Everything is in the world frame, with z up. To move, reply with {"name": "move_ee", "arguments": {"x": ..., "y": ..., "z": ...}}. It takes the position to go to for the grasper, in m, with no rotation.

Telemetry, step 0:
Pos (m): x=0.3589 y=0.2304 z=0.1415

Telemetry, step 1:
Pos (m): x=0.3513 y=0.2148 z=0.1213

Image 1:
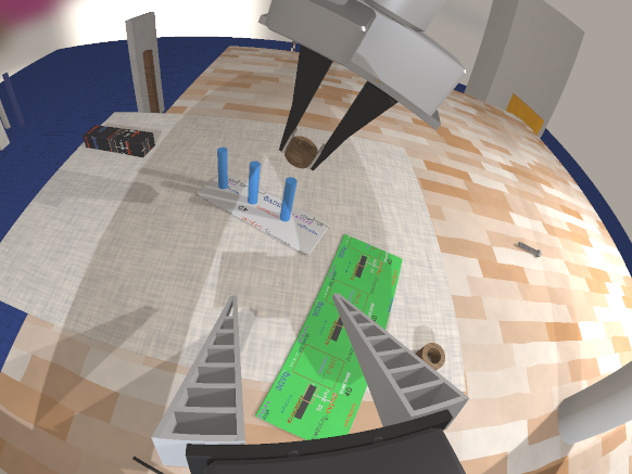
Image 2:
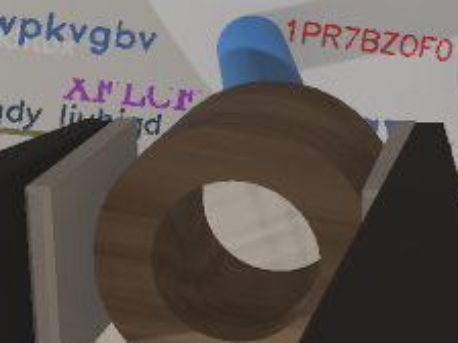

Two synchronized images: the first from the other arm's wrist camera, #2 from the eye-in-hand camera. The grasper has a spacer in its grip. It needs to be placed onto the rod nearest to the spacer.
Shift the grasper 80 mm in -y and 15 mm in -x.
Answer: {"name": "move_ee", "arguments": {"x": 0.3363, "y": 0.1348, "z": 0.1213}}
